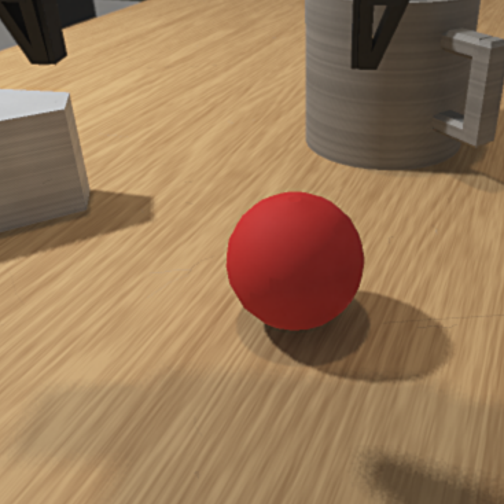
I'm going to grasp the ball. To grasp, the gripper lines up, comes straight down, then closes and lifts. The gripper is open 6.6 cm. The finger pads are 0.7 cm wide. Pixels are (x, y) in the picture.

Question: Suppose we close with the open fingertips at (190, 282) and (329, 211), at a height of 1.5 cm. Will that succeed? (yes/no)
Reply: no
